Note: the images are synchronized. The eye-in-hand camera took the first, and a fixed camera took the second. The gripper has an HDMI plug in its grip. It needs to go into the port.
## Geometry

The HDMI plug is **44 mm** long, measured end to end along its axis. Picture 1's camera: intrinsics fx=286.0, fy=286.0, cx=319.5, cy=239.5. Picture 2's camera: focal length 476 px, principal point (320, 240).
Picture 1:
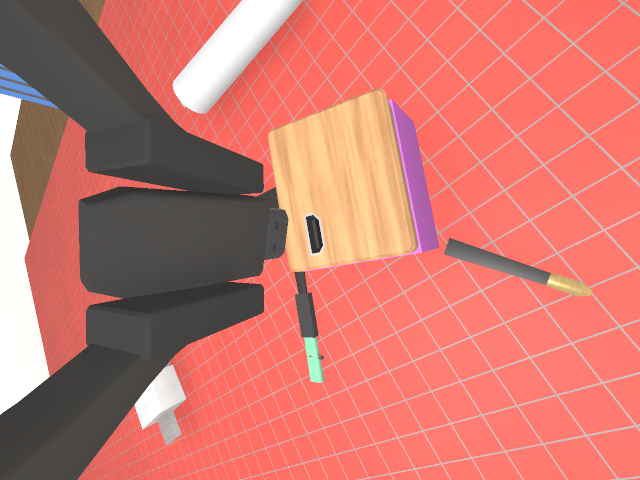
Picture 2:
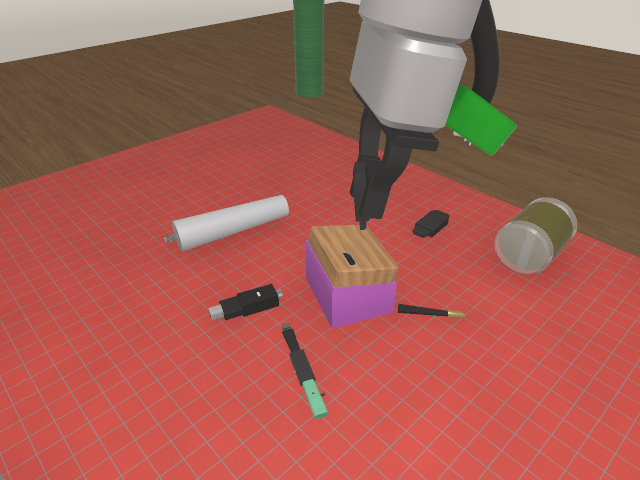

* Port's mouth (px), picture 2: (349, 258)
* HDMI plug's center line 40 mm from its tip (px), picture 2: (360, 173)
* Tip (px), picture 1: (281, 234)
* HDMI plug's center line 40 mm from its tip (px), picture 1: (114, 243)
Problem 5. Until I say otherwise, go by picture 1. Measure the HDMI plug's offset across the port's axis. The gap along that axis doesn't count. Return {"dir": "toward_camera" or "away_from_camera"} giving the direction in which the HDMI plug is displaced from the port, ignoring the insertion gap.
{"dir": "toward_camera"}
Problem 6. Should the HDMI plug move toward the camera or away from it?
away
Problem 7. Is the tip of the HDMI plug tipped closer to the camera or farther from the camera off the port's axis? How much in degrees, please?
Closer, 17 degrees
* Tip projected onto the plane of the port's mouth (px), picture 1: (321, 235)
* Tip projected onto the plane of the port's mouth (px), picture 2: (353, 259)
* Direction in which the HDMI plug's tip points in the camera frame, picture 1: [0.65, -0.06, 0.76]
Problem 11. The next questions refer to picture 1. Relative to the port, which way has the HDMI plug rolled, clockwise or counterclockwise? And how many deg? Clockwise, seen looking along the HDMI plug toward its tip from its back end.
Clockwise, 24 degrees
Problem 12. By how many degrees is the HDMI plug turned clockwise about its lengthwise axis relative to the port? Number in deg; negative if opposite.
24
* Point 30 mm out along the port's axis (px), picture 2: (359, 223)
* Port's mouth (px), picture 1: (314, 233)
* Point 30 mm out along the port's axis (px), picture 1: (272, 232)
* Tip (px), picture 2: (363, 224)
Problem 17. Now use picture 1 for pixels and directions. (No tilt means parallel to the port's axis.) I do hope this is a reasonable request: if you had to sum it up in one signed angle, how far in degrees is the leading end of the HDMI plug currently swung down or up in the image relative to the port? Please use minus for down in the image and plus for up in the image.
+4°
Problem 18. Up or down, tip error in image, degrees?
Up 4°
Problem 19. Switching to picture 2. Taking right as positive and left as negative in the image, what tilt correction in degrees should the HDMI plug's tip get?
-15°
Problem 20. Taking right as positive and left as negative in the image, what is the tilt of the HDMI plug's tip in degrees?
15°
